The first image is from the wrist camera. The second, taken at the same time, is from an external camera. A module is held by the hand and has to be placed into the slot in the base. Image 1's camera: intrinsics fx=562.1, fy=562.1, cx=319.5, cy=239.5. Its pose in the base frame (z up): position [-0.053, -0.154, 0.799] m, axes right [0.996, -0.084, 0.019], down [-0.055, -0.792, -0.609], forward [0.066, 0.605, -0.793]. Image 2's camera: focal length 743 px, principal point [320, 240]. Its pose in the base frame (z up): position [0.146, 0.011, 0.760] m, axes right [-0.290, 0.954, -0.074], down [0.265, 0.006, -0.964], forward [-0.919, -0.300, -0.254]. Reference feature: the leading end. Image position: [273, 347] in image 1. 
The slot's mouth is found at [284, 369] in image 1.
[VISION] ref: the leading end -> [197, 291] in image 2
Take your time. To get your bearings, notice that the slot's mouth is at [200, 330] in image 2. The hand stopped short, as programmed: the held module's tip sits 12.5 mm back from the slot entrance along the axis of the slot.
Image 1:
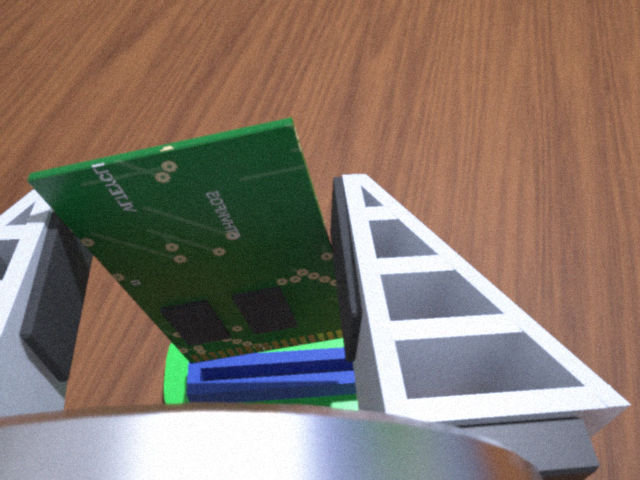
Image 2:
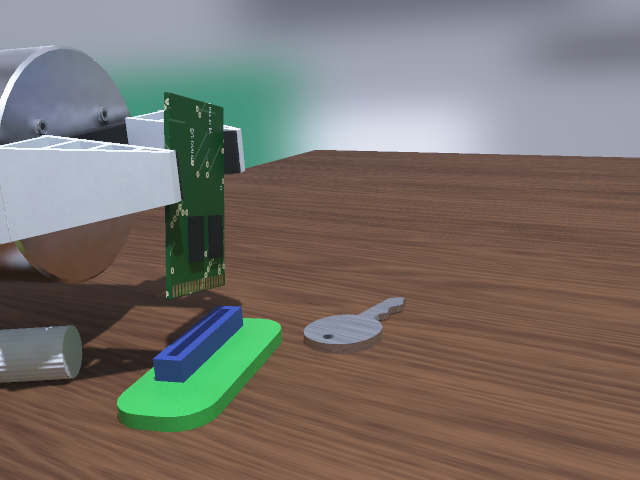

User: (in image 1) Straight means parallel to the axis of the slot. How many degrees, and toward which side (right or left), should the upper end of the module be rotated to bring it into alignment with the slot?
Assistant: 12° to the right
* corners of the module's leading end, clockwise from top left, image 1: [191, 357], [357, 329], [358, 336], [191, 364]
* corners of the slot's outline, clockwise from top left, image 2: [166, 355], [221, 308], [230, 309], [176, 356]
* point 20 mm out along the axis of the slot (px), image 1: [281, 328]
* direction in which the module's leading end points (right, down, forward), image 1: [0.20, 0.59, 0.78]
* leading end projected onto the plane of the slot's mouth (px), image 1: [275, 371]
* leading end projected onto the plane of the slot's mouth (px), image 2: [202, 328]
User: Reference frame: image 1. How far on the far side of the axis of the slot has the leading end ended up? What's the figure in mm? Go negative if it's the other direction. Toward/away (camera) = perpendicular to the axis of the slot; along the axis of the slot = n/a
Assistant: -0.4
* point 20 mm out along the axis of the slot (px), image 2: [193, 271]
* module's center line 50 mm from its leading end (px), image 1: [186, 199]
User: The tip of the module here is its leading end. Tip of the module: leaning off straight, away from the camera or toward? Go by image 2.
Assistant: Toward
